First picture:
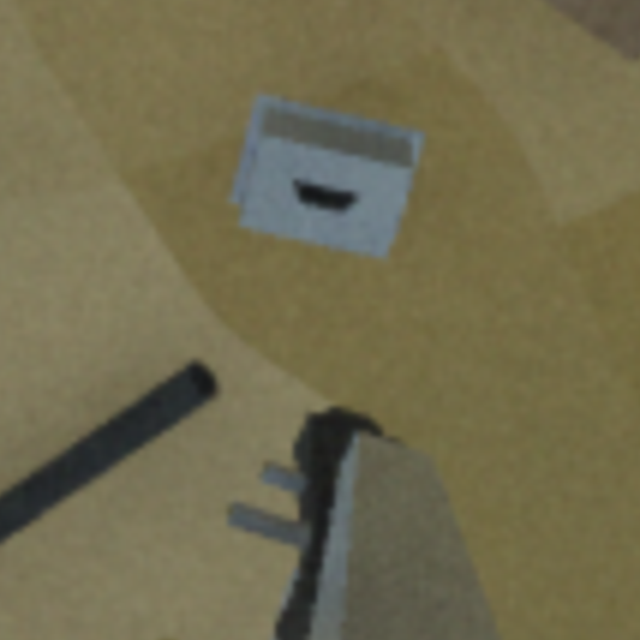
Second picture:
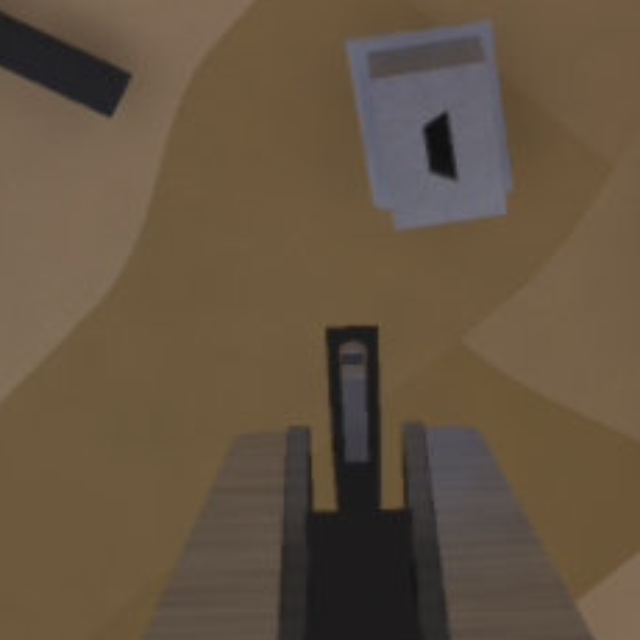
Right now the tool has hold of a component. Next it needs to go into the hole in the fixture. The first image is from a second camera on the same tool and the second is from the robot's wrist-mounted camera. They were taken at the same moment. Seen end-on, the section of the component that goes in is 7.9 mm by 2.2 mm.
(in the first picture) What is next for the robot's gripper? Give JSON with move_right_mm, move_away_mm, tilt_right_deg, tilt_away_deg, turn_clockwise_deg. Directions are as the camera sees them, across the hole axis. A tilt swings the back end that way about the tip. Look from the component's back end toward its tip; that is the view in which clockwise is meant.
{"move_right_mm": -4.4, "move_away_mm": -13.3, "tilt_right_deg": 0, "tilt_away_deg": 0, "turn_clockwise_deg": -7}
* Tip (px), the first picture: [350, 415]
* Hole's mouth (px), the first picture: [324, 198]
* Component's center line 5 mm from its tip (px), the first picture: [349, 442]
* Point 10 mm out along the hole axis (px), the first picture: [322, 236]
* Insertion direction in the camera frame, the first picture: [0.00, -0.36, 0.93]
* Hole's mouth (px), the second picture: [439, 147]
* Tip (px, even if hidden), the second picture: [352, 346]
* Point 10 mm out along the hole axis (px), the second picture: [446, 186]
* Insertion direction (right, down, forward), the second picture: [0.01, -0.39, 0.92]
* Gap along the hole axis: 28 mm
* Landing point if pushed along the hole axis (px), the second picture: [347, 214]
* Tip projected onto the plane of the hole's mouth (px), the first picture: [354, 288]
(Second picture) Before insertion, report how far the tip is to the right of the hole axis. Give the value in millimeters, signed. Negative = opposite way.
-12
